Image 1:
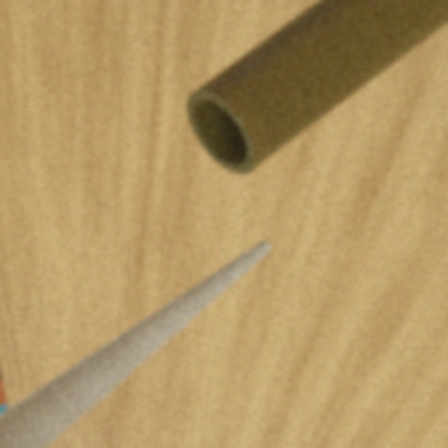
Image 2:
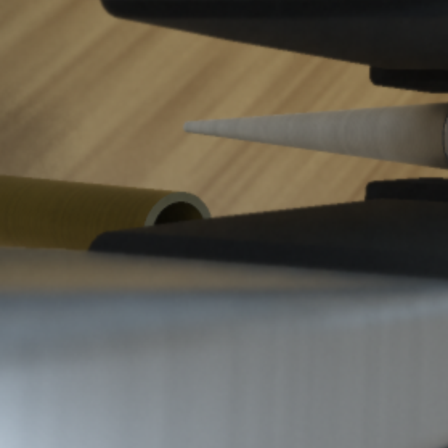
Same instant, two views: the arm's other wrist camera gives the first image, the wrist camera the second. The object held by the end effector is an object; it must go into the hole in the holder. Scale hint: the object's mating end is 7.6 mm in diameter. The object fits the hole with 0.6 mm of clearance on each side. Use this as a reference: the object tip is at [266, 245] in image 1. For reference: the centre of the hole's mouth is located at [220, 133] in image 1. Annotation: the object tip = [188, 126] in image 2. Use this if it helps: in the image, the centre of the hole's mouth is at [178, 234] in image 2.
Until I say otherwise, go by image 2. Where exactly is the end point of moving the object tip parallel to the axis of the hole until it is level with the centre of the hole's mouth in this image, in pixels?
[180, 126]
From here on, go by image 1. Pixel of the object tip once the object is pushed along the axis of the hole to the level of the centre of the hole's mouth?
[277, 237]
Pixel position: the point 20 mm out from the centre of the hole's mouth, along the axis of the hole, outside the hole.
[85, 233]
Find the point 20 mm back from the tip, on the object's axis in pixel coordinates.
[136, 344]
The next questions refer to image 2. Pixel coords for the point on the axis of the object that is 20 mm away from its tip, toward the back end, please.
[290, 130]
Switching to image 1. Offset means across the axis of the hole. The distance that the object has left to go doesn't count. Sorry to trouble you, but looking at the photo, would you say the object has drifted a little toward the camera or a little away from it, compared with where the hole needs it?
away
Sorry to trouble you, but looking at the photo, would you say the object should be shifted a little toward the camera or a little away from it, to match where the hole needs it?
toward
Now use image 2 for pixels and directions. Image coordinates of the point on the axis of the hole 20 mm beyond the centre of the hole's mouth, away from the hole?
[280, 247]
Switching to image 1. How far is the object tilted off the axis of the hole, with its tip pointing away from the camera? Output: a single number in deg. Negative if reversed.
0
